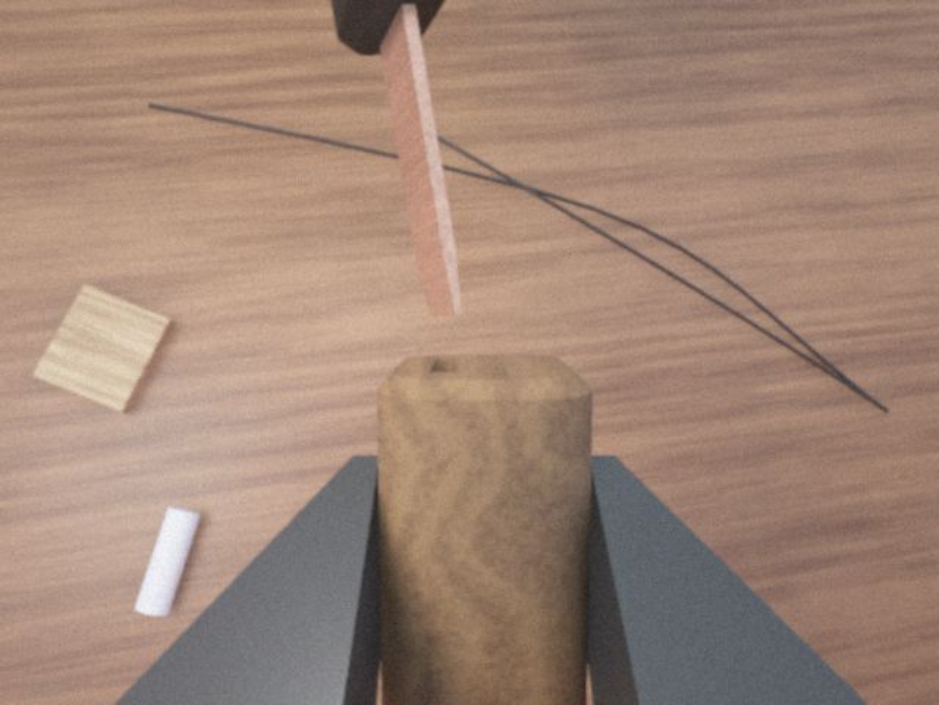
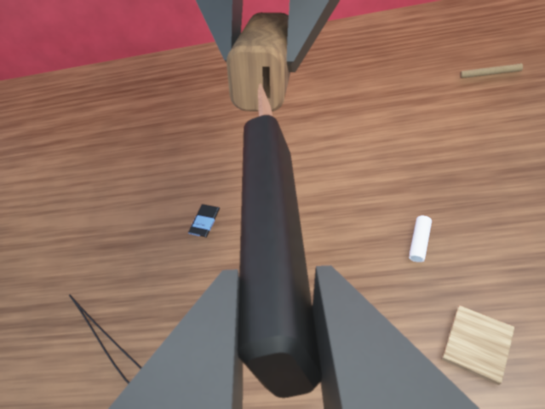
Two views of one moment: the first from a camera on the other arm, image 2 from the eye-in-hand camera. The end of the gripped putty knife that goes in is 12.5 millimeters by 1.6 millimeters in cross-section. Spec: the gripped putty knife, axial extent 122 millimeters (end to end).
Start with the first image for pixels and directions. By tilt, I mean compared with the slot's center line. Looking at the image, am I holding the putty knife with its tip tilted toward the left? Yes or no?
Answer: No

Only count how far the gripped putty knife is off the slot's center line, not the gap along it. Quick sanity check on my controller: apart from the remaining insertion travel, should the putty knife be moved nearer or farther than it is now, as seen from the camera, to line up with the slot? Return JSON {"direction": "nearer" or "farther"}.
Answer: {"direction": "nearer"}
